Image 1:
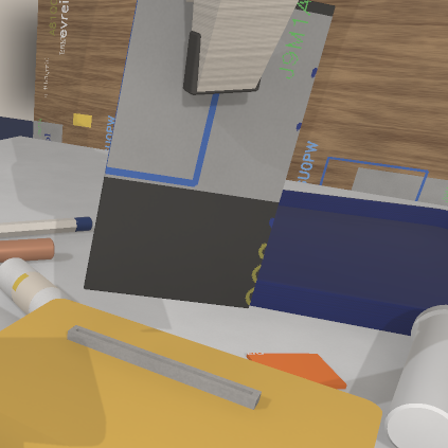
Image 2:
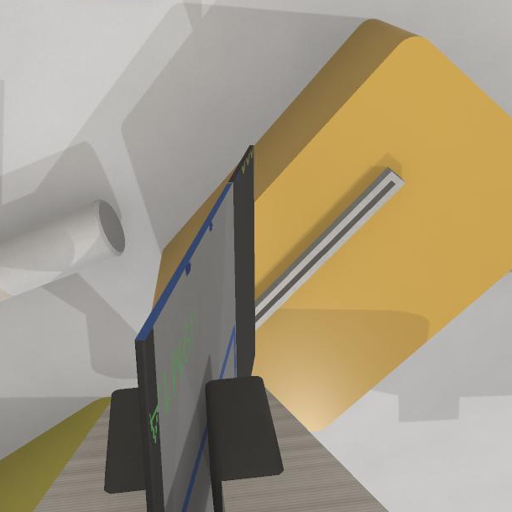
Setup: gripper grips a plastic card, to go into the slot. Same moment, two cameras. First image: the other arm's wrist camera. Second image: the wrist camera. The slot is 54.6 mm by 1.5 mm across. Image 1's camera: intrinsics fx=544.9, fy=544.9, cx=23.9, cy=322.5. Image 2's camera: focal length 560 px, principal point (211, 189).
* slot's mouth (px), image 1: (156, 358)
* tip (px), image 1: (167, 298)
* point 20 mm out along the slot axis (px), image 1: (167, 296)
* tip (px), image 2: (252, 254)
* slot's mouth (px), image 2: (318, 256)
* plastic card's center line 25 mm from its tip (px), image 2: (239, 302)
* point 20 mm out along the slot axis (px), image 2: (332, 300)
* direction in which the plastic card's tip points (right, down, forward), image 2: [0.18, -0.27, 0.95]
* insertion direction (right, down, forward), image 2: [0.01, -0.39, 0.92]
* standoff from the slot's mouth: 10.6 mm
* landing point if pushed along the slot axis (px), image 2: (250, 234)
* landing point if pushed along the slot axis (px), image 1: (162, 328)
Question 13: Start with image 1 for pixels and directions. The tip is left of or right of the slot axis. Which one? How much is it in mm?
0.0 mm
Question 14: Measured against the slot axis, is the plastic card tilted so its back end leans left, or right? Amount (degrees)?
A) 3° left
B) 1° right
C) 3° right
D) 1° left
C
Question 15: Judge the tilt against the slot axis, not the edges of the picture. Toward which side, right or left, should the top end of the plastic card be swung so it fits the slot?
left
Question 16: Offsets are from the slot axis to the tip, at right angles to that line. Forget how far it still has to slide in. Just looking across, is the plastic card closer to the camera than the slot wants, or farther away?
farther away
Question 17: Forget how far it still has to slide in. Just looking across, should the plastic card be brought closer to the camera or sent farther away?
closer
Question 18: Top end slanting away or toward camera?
away
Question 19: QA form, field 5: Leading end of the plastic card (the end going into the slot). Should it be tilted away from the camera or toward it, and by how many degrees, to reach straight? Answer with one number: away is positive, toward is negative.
12°
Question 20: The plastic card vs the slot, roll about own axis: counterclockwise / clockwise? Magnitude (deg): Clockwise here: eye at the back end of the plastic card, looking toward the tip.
41° counterclockwise
